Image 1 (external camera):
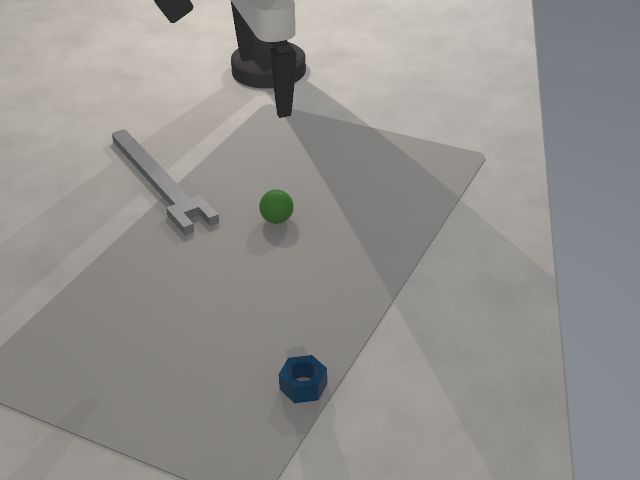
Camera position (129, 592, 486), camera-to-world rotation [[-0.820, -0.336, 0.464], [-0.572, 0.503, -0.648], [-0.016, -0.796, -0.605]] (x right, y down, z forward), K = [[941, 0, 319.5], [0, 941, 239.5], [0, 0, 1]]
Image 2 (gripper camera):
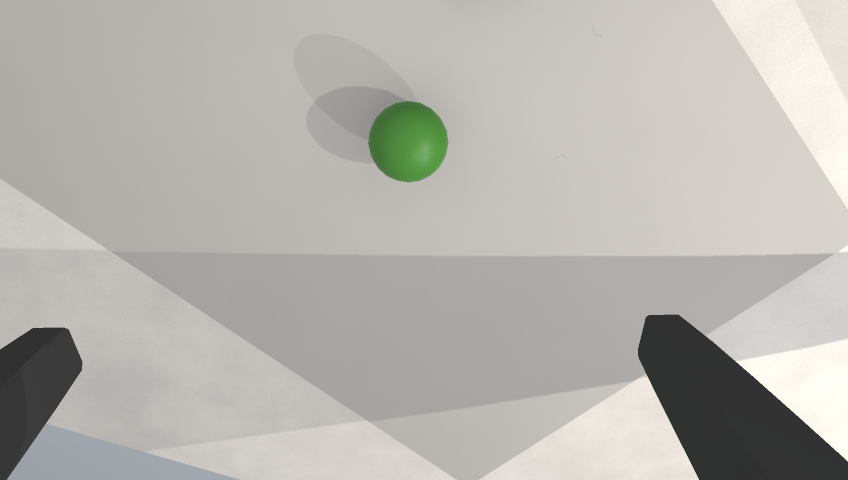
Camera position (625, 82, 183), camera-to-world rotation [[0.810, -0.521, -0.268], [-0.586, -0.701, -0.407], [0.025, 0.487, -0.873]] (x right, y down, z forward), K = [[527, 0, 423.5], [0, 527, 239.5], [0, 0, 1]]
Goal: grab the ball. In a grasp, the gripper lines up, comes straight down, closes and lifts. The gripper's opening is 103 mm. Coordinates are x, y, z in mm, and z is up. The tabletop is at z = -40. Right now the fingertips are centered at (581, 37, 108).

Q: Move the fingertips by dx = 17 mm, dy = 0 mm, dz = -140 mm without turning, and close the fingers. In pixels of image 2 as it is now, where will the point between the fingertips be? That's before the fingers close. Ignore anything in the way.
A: (421, 93)

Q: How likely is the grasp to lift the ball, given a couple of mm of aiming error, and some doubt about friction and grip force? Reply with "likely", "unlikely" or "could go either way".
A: unlikely

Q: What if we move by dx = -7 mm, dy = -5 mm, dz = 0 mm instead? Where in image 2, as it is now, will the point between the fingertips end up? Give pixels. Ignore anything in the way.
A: (349, 375)

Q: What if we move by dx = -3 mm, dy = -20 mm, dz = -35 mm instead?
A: (412, 305)
